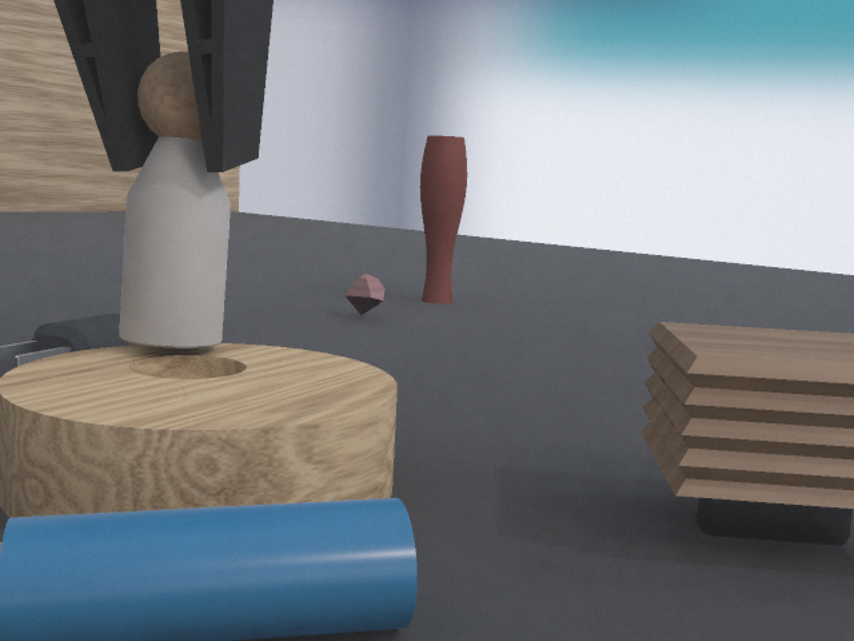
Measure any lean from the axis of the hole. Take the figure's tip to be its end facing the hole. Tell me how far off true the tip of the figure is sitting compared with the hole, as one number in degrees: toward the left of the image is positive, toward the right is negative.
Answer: 3°
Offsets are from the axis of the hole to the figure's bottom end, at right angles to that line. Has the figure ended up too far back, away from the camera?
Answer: Yes
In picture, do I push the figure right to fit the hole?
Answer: Yes
